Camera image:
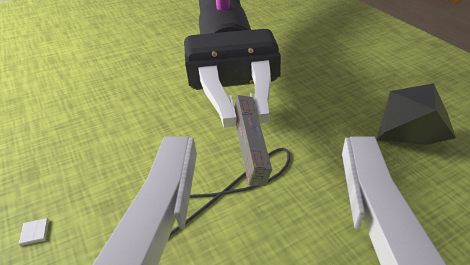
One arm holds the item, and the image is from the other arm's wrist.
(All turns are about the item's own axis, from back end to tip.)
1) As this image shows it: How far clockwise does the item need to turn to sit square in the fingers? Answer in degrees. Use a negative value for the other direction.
-16.5
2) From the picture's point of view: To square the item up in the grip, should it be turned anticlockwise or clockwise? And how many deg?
anticlockwise, 16.5°
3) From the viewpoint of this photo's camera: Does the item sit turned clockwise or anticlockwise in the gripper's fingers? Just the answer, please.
clockwise
